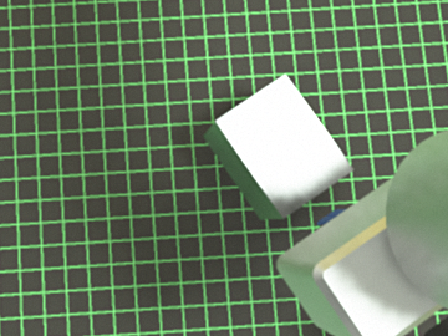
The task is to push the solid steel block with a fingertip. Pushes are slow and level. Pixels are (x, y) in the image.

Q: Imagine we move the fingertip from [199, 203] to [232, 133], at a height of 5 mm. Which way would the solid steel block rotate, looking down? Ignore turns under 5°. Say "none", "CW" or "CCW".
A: CW
